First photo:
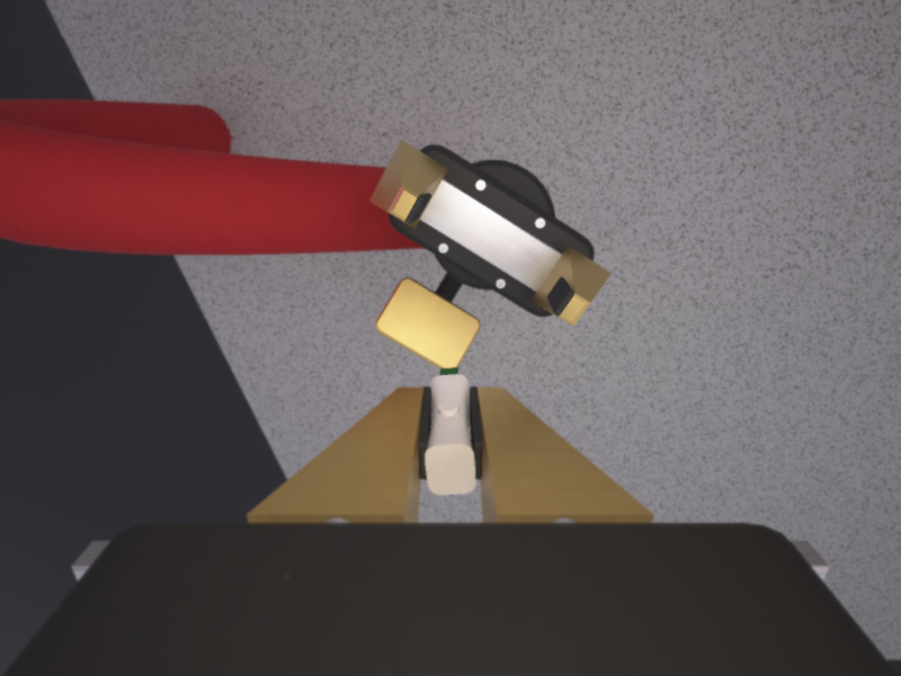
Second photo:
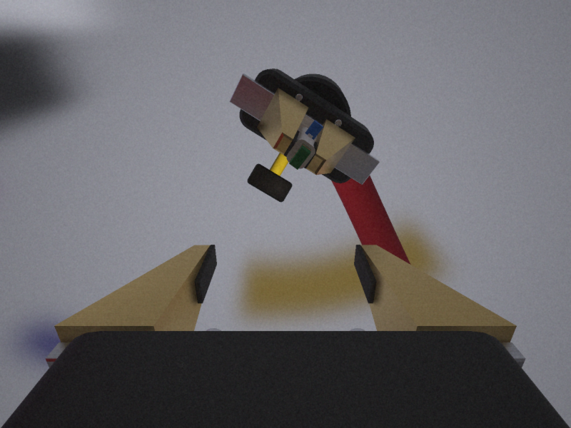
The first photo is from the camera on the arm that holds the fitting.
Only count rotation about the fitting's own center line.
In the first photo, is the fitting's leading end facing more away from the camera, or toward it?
away
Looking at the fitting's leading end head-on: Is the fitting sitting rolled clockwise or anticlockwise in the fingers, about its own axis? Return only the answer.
clockwise
